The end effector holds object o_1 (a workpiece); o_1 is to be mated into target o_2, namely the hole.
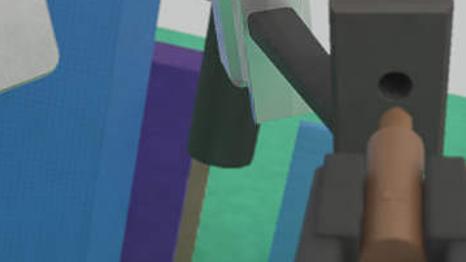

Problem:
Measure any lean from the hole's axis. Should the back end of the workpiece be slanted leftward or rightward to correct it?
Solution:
It should be slanted rightward.

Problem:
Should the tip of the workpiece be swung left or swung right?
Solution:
It should be swung left.

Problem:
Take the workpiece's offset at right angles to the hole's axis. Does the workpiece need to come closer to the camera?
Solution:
No.
